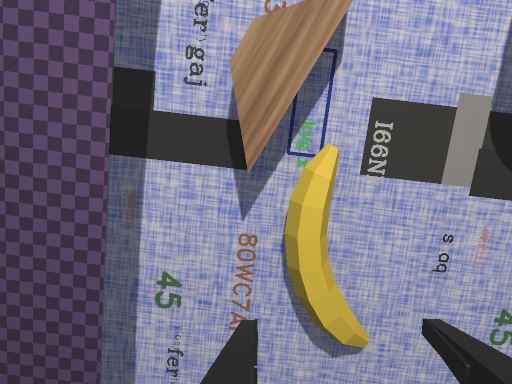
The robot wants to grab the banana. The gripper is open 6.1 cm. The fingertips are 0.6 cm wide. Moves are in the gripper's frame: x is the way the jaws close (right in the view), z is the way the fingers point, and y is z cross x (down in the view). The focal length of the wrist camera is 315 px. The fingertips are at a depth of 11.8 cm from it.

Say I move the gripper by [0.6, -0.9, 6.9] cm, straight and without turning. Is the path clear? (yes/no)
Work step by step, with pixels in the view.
Path of the gripper's tip: [339, 326] to [319, 243]
Height above the table: 11.0 cm to 4.1 cm
Nothing is in the way.
Answer: yes
